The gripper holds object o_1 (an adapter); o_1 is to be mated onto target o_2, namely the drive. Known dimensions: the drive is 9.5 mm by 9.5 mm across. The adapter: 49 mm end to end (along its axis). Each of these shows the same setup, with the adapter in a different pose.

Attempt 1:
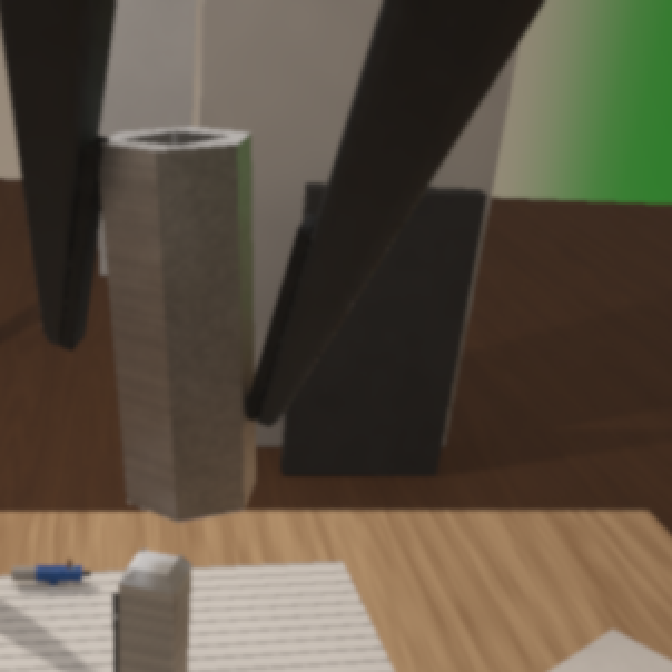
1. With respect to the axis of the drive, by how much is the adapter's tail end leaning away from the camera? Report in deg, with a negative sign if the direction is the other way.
2

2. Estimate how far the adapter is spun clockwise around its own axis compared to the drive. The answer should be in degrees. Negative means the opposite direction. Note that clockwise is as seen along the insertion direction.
26

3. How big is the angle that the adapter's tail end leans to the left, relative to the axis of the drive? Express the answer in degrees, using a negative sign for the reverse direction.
5

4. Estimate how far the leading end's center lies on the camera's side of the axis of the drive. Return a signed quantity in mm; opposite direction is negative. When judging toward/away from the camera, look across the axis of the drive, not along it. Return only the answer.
3.9

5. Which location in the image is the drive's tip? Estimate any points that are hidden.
[156, 562]

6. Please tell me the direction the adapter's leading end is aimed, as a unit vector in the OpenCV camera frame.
[0.02, 0.87, 0.49]

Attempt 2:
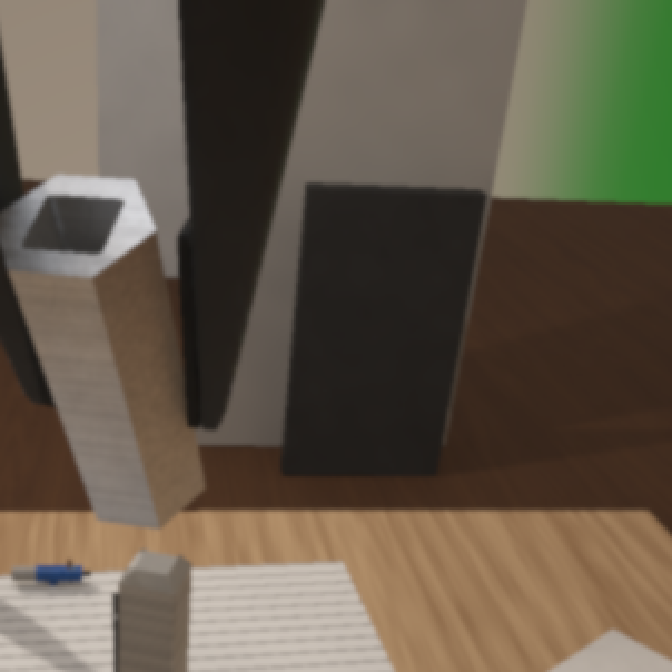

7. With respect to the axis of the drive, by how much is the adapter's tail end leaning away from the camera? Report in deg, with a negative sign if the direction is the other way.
-24

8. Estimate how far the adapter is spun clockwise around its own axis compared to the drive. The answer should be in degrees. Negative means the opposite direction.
-1

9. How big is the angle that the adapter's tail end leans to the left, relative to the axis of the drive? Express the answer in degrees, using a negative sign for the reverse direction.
10

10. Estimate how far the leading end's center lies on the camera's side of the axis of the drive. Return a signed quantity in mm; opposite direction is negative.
-4.7

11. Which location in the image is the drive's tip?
[156, 562]

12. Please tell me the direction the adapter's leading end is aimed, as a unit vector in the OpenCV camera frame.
[0.09, 0.57, 0.82]

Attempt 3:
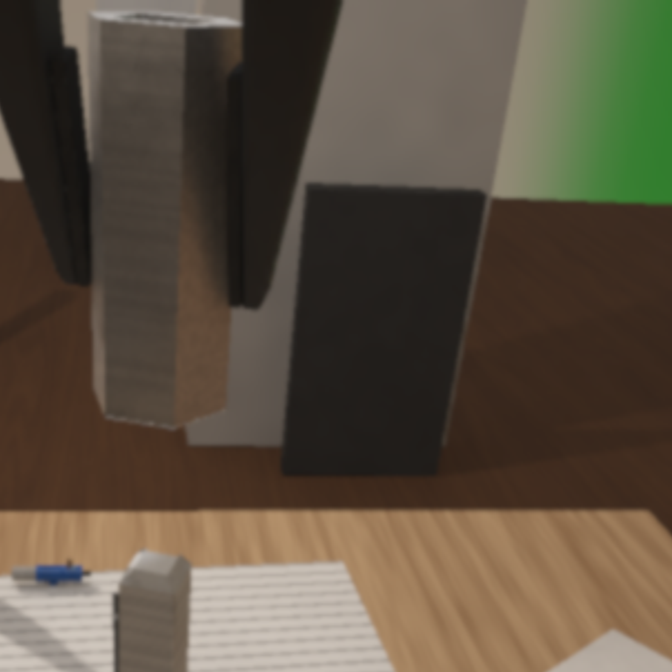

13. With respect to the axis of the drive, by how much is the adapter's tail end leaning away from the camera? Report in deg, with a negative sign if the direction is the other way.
0

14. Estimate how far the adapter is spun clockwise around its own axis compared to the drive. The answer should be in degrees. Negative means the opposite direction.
0

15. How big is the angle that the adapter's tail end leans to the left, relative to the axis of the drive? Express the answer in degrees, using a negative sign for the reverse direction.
0

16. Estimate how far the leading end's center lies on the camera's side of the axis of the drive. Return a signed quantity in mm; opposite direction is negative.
0.0

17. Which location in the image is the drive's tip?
[156, 562]

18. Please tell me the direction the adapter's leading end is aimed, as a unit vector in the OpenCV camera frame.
[-0.06, 0.86, 0.51]
